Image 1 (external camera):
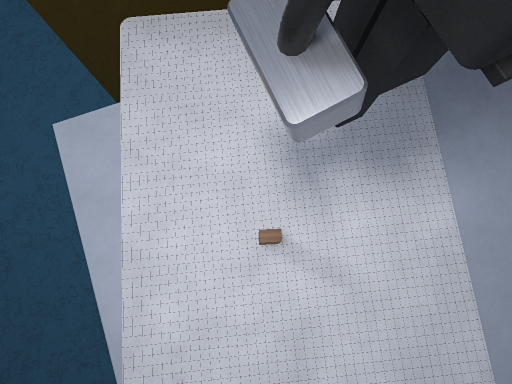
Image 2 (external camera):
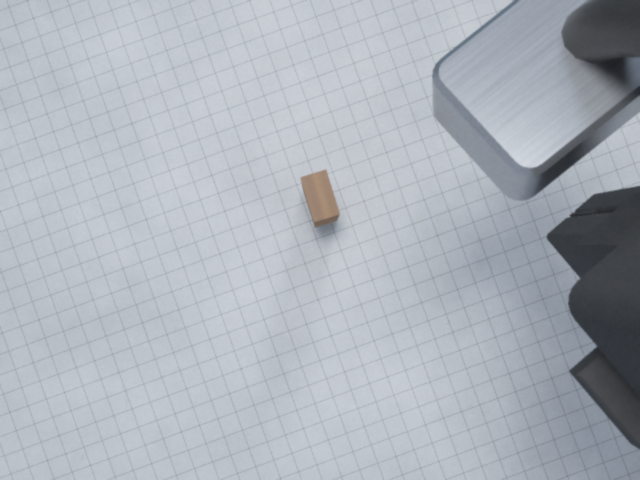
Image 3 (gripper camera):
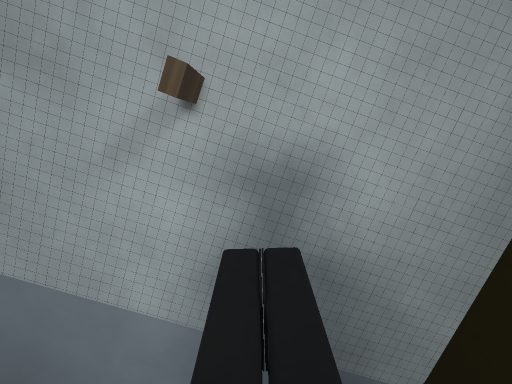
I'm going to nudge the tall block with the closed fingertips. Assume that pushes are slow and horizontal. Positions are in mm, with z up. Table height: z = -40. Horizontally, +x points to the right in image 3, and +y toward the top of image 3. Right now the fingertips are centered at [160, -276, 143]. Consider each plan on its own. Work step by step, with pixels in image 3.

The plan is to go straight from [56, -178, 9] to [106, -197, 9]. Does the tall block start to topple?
Center of mass: [184, 83]
Path: [112, 53] to [184, 82]
The push is 49 mm up, and the edge of the base is 7 mm past the center of mass.
Tipping takes table friction over about 0.1, and most tables have more.
Answer: Yes

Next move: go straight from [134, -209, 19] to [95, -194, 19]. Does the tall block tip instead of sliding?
Center of mass: [184, 83]
Path: [221, 97] to [165, 75]
The push is 59 mm up, and the edge of the base is 7 mm past the center of mass.
Tipping takes table friction over about 0.1, and most tables have more.
Answer: Yes
